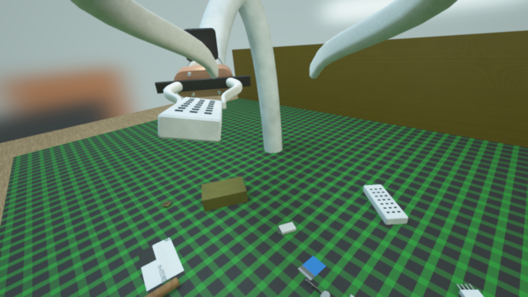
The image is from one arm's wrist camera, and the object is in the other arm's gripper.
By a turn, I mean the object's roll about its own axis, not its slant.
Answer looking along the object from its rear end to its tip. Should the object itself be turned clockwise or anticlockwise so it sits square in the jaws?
clockwise
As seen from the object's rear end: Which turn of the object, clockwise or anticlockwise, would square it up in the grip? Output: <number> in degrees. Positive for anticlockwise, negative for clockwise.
-11
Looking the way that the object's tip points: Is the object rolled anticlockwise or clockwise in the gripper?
anticlockwise
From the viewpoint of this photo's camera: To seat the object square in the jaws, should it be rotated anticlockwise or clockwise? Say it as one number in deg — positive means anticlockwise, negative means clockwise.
11
